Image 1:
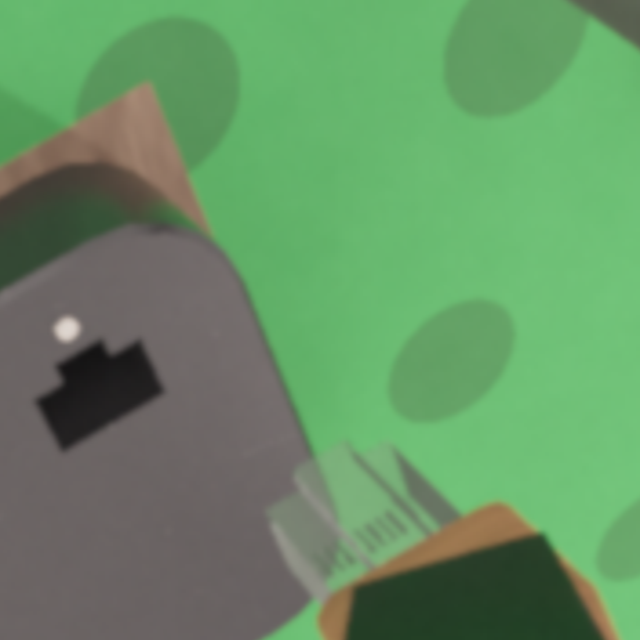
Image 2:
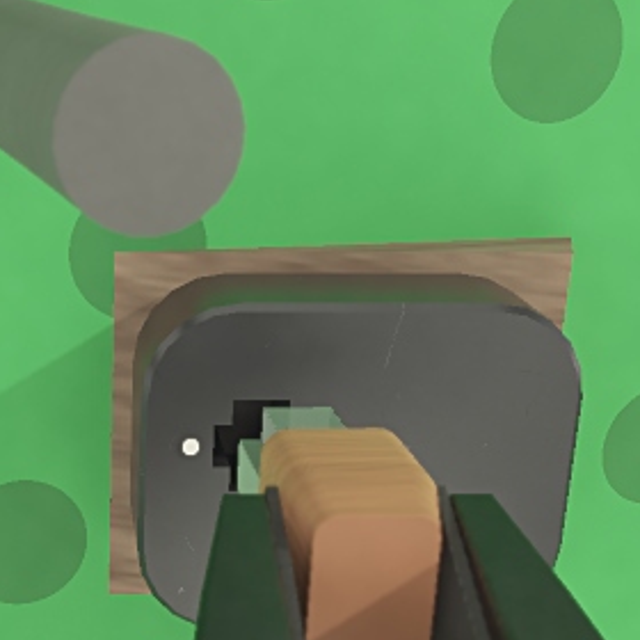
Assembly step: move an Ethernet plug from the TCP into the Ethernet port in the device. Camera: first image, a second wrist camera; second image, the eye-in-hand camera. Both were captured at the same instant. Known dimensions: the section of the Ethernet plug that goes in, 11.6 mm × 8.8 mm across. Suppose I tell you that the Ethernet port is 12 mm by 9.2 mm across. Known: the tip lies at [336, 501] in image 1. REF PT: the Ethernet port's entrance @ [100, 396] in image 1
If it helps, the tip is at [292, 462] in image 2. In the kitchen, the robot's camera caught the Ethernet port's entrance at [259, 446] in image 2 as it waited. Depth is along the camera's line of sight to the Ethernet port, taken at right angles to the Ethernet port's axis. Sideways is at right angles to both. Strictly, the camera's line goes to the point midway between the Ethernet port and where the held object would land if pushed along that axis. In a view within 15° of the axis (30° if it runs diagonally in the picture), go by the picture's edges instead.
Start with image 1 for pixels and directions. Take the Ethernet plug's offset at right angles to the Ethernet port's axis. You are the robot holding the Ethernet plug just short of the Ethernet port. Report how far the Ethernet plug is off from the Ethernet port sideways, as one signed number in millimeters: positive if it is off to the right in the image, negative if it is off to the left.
+10 mm
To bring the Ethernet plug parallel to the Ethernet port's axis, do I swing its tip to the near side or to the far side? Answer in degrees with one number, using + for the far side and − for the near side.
2.1
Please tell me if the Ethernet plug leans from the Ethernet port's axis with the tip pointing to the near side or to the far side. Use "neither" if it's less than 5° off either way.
neither
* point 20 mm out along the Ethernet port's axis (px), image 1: [176, 493]
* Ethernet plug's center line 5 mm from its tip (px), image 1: [364, 533]
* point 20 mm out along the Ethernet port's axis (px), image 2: [283, 502]
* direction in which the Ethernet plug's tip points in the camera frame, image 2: [-0.04, -0.38, 0.92]
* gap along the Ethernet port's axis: 35 mm
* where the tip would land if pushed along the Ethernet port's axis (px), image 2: [248, 370]
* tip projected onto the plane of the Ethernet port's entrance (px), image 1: [179, 332]
